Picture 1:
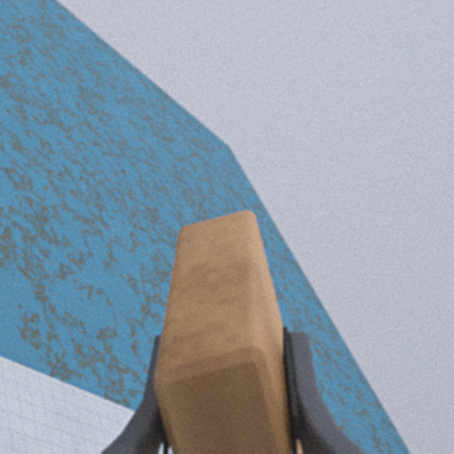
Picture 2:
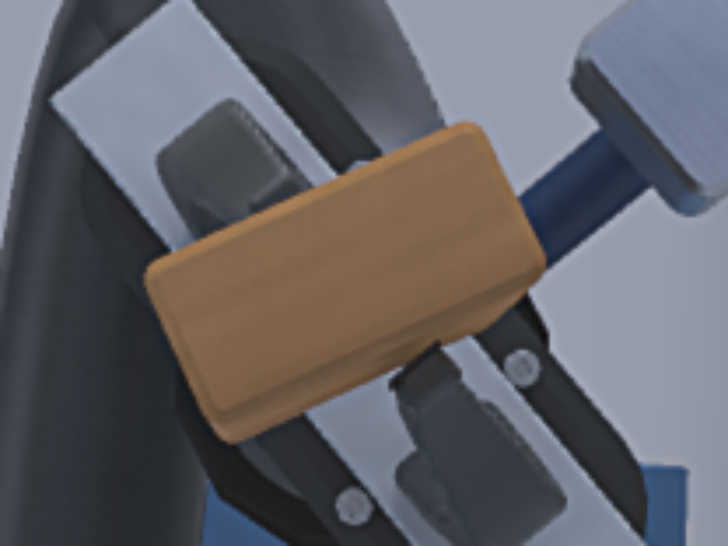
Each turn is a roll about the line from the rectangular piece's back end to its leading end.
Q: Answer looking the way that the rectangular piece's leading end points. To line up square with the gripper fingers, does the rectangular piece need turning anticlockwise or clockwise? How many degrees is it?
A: 15° clockwise

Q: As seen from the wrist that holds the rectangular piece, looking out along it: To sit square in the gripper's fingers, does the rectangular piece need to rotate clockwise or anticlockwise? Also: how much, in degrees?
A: 15° clockwise

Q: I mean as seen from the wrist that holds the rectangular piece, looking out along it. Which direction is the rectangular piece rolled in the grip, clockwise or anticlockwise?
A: anticlockwise

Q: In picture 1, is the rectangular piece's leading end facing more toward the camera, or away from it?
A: away

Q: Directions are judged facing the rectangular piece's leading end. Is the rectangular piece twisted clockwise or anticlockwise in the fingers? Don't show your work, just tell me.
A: clockwise
